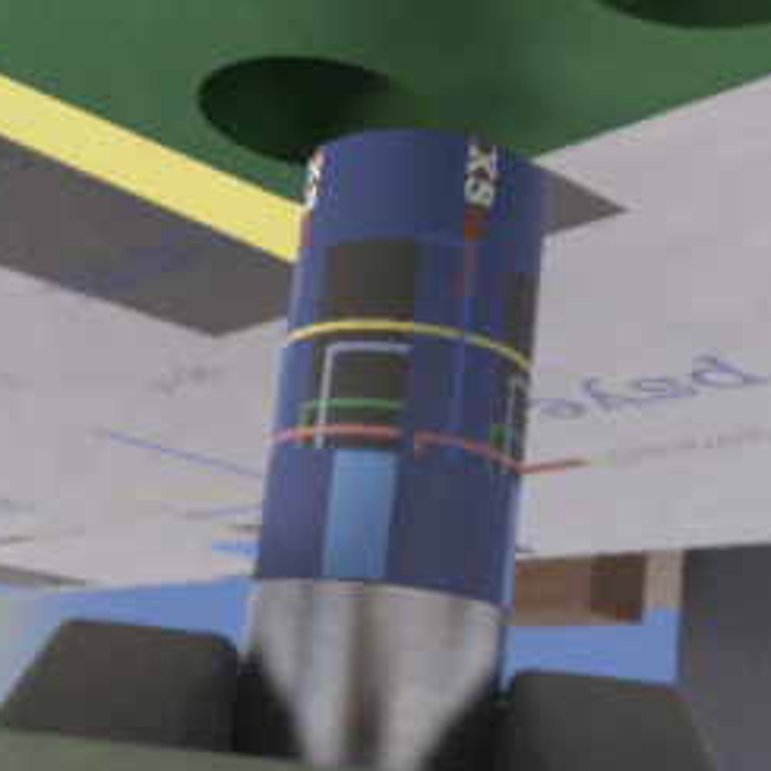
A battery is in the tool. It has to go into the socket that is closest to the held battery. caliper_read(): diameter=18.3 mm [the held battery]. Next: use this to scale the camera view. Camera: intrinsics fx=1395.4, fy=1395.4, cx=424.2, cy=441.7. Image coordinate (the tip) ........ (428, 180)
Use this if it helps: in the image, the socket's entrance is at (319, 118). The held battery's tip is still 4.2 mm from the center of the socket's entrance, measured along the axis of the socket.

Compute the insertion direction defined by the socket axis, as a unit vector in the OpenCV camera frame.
[0.11, -0.97, 0.24]

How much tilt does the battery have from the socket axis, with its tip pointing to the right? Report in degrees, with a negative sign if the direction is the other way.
0

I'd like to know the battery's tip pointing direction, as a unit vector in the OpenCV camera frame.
[0.11, -0.97, 0.24]

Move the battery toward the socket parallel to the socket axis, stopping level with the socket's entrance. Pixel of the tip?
(434, 129)

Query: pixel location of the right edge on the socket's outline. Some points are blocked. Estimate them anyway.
(440, 135)

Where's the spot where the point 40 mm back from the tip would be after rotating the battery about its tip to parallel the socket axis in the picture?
(367, 713)

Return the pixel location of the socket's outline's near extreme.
(321, 58)
